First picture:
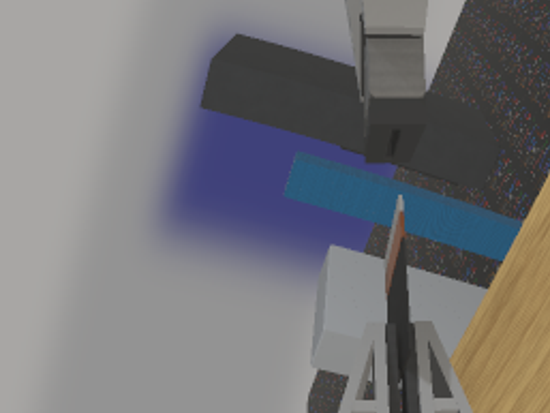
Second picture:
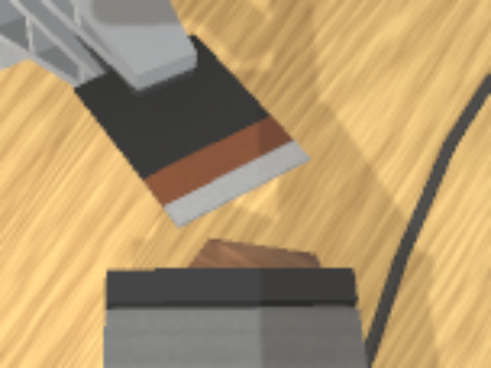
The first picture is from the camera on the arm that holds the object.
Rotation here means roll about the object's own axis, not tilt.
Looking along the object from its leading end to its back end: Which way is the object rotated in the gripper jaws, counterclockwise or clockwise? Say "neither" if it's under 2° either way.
Counterclockwise

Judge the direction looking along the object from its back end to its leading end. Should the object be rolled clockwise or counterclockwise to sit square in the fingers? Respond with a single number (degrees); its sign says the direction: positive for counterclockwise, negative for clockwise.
4

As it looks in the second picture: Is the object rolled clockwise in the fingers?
No
